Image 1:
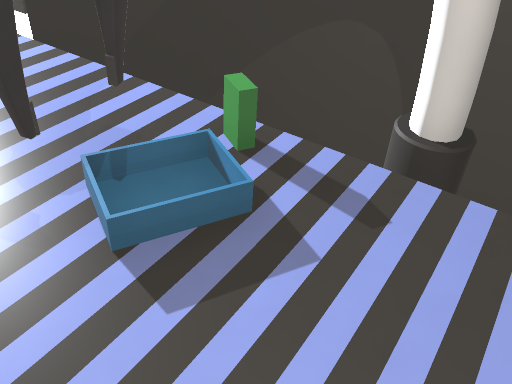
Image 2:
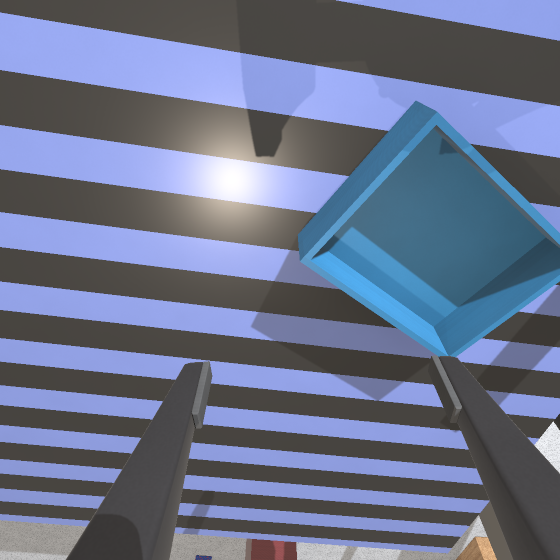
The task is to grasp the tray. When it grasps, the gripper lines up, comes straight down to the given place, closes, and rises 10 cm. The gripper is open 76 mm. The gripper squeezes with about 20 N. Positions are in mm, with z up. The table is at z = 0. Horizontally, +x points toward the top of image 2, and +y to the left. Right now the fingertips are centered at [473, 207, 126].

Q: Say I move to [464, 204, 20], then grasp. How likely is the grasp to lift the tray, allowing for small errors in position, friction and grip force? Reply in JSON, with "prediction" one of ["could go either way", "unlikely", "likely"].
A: {"prediction": "likely"}

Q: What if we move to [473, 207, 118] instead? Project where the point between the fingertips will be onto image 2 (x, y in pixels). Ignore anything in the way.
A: [317, 349]

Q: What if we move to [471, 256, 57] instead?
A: [211, 270]

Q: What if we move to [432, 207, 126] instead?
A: [313, 439]

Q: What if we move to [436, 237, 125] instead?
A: [239, 432]

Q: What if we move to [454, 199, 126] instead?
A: [338, 403]

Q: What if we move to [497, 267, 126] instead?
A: [133, 311]

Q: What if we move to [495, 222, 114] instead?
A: [277, 294]

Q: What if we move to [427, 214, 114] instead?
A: [294, 422]
